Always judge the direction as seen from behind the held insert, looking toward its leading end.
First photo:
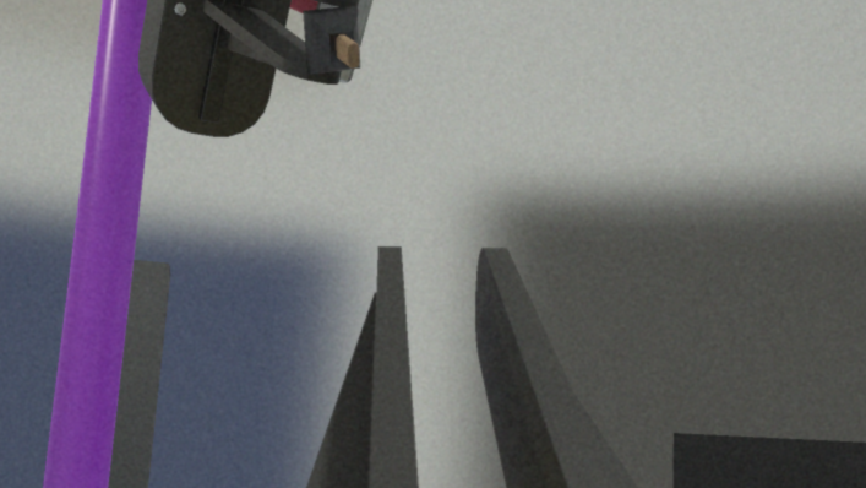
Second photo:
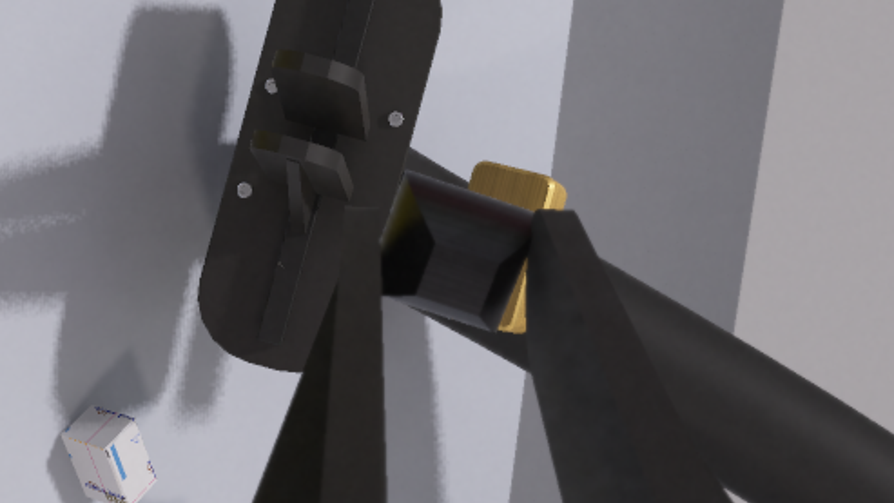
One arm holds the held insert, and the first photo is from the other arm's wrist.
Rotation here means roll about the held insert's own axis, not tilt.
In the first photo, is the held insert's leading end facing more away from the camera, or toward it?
toward

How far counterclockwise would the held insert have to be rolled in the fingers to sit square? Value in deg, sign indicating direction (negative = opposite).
18

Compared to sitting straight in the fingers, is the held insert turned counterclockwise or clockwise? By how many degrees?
18° clockwise
